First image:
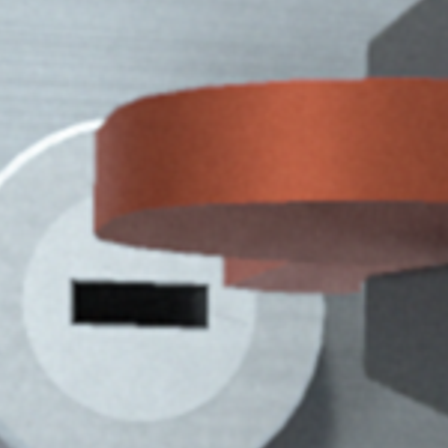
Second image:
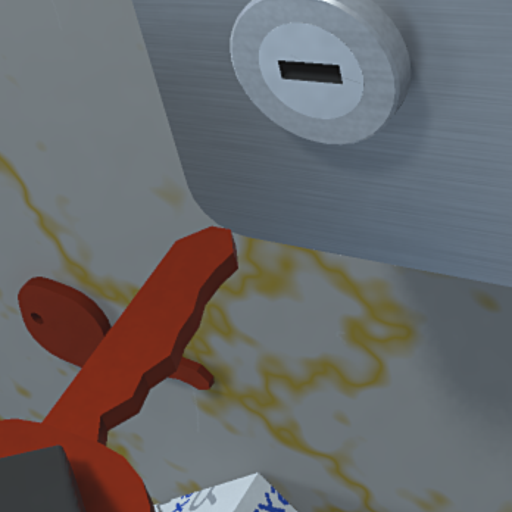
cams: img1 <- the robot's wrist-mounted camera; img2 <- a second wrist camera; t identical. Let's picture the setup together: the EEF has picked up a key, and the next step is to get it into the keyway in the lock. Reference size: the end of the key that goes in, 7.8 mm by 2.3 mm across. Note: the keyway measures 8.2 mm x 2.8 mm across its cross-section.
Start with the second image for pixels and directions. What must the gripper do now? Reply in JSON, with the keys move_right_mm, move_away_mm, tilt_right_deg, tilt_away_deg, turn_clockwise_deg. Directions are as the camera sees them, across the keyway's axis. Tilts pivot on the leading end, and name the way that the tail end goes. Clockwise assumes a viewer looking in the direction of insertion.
{"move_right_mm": -3.8, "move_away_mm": 1.8, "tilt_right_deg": -2, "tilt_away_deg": -2, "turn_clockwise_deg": 0}
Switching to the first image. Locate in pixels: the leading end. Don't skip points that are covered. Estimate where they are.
(293, 269)
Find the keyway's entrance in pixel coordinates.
(140, 304)
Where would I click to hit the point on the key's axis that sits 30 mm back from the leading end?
(431, 220)
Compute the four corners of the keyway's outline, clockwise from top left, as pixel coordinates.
(70, 278), (209, 283), (209, 330), (70, 325)
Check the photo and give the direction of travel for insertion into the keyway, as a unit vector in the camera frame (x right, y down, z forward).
[-0.20, 0.00, 0.98]
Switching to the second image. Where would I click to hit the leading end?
(223, 235)
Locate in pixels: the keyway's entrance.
(310, 71)
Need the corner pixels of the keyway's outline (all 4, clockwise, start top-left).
(277, 59), (339, 64), (343, 84), (281, 78)
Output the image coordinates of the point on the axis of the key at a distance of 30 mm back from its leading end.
(69, 454)
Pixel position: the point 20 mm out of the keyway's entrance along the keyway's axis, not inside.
(230, 169)
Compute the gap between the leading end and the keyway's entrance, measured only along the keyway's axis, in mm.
29.3 mm
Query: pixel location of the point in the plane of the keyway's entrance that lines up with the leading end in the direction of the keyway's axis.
(342, 82)
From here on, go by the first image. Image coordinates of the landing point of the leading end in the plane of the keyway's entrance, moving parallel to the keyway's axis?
(208, 326)
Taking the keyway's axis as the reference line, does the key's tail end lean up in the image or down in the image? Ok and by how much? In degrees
down, 3°
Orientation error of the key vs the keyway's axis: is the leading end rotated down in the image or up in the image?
up
